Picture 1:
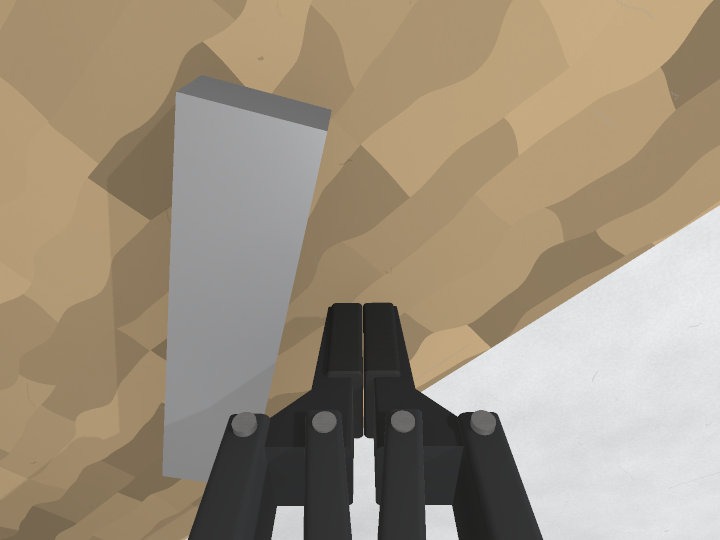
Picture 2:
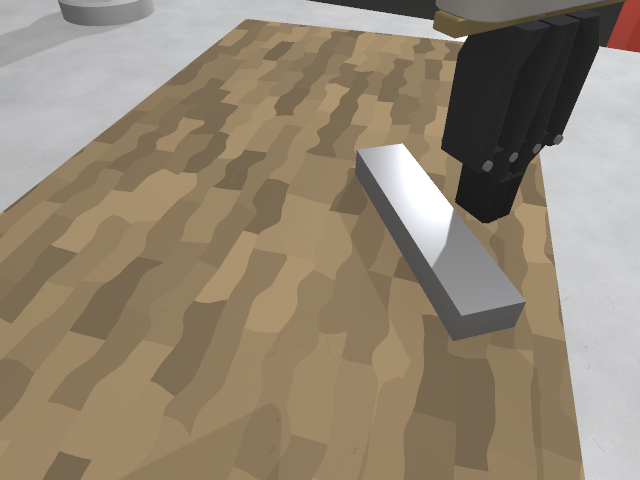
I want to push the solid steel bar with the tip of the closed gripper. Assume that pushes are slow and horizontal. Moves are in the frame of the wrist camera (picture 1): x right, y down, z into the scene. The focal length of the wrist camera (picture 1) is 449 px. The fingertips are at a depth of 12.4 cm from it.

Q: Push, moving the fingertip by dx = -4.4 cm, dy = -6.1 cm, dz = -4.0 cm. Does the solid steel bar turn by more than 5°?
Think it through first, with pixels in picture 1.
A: The push goes from [362, 335] to [127, 39].
In picture 1, it goes mostly up.
The center of mass is at [230, 329].
The push's line passes right of the center of mass.
Pushing up, right of the center of mass, turns it counterclockwise.
Answer: Yes.
